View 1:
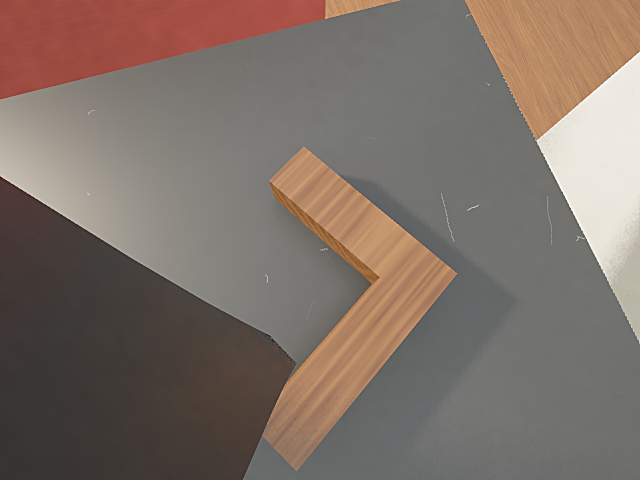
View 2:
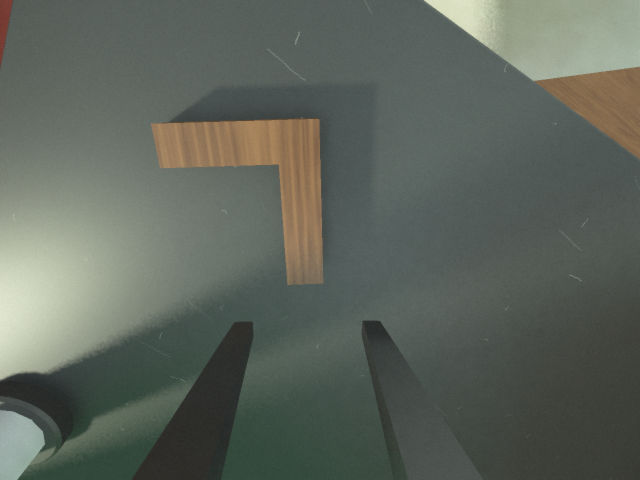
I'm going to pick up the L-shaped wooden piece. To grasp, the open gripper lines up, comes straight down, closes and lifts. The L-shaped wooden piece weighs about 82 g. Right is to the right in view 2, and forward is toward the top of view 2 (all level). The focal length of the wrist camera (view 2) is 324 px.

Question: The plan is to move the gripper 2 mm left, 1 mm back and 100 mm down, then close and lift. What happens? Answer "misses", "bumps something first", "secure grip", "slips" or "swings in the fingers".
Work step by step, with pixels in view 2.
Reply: Open fingertips: (272, 240) and (336, 240)
Their height above the table: 31 mm
Way in: clear.
Between the pads: nothing. They close 5 mm short of it.
Answer: misses

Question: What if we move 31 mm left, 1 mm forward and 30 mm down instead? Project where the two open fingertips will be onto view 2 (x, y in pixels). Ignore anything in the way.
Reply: (199, 290) and (291, 289)

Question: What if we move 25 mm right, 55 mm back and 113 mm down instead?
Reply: (311, 295) and (367, 295)

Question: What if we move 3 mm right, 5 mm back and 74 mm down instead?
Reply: (277, 260) and (348, 260)

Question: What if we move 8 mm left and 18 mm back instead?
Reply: (237, 363) and (341, 362)
